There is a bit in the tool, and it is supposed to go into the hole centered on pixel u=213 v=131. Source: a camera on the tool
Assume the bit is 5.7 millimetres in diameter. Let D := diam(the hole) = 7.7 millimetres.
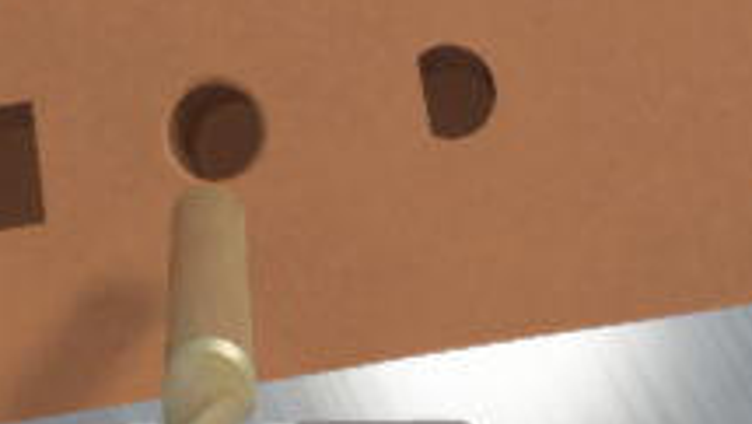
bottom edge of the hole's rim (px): [214, 181]
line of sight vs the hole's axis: 8.0 deg
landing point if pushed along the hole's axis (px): [216, 221]
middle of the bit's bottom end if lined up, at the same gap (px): [204, 125]

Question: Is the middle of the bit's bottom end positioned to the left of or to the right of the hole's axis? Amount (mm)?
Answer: 0 mm

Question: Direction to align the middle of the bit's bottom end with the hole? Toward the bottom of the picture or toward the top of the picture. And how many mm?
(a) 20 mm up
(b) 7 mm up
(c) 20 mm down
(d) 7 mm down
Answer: b

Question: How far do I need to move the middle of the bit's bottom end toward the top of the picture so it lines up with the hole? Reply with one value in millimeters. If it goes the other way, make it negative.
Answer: 7

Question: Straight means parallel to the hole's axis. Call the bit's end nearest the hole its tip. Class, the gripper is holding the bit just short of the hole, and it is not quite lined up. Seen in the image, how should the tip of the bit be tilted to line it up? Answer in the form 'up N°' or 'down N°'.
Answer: down 19.9°

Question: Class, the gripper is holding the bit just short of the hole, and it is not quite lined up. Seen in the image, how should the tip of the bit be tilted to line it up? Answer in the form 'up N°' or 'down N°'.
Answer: down 19.9°
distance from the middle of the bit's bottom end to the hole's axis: 7 mm
